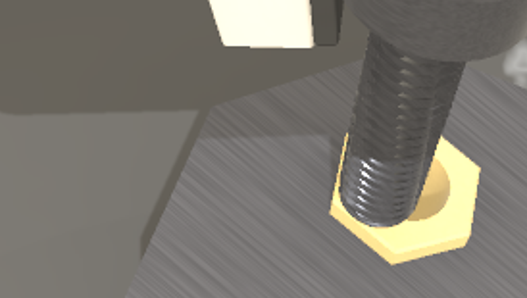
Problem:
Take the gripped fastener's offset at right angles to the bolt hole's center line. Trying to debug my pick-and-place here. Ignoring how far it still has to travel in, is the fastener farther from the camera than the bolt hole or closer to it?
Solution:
Closer

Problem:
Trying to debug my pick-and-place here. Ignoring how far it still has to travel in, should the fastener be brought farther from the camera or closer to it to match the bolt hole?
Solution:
Farther

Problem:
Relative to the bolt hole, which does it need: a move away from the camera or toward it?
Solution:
away

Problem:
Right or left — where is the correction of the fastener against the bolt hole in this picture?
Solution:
Right
